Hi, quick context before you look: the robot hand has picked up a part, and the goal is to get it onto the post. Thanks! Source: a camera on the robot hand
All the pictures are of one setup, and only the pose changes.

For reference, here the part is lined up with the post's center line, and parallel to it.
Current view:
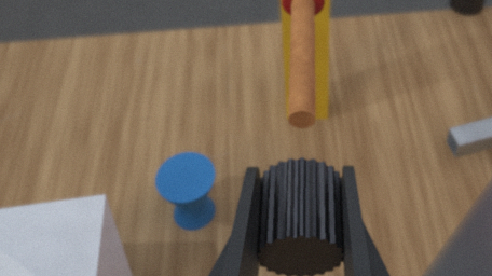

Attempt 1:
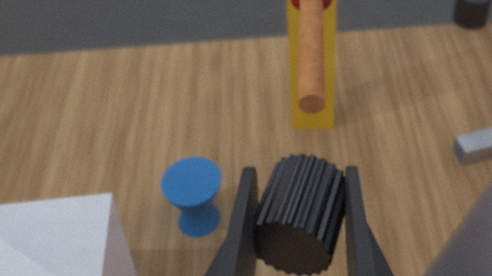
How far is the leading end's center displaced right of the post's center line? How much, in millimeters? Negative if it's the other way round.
0
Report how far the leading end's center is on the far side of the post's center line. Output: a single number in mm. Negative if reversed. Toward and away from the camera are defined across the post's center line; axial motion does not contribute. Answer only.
4
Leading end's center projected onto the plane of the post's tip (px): [311, 114]
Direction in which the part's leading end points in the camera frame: [0.25, -0.59, 0.77]
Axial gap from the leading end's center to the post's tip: 21 mm

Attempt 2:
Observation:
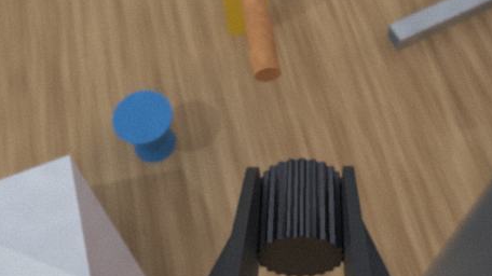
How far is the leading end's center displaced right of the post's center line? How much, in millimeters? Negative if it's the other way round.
3
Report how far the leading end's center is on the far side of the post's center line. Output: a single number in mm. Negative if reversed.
1
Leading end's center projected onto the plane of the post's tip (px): [280, 74]
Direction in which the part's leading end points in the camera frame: [-0.02, -0.70, 0.72]
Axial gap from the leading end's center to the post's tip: 30 mm

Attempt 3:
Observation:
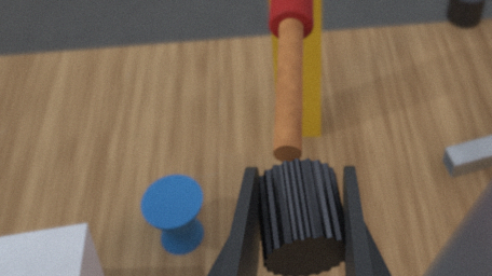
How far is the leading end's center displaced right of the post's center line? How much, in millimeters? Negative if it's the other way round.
2
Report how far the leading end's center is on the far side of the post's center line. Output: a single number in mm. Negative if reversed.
0
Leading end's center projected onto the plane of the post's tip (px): [296, 154]
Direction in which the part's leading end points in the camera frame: [-0.16, -0.71, 0.69]
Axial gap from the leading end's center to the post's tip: 8 mm

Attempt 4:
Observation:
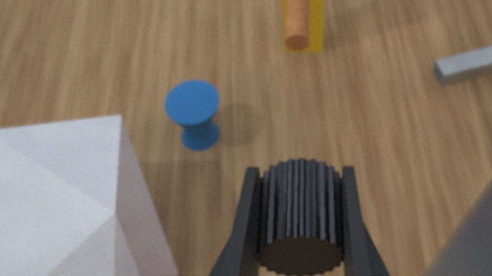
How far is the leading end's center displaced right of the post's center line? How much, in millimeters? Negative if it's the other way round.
1
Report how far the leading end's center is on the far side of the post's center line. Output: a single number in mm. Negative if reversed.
-4
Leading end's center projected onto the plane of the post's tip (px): [302, 33]
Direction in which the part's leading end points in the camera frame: [-0.02, -0.70, 0.72]
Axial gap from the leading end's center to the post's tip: 46 mm

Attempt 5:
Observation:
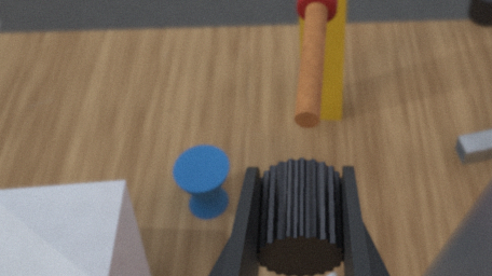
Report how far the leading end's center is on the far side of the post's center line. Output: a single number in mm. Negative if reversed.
-9
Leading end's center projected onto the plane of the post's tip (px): [308, 99]
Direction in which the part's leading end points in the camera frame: [-0.02, -0.70, 0.72]
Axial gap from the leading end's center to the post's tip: 25 mm

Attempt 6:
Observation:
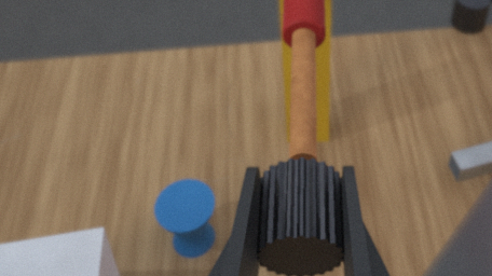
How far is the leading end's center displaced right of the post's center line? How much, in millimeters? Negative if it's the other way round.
0
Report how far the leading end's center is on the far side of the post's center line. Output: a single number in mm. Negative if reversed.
-5
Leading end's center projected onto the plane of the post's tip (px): [301, 148]
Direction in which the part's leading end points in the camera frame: [-0.02, -0.70, 0.72]
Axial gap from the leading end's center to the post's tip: 9 mm

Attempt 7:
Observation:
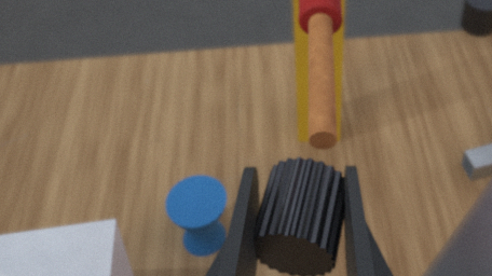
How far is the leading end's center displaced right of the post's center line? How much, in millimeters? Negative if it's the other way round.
-3
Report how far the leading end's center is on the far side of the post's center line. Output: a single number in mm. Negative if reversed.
1
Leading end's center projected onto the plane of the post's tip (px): [309, 142]
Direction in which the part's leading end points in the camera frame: [0.19, -0.69, 0.70]
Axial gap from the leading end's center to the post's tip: 12 mm
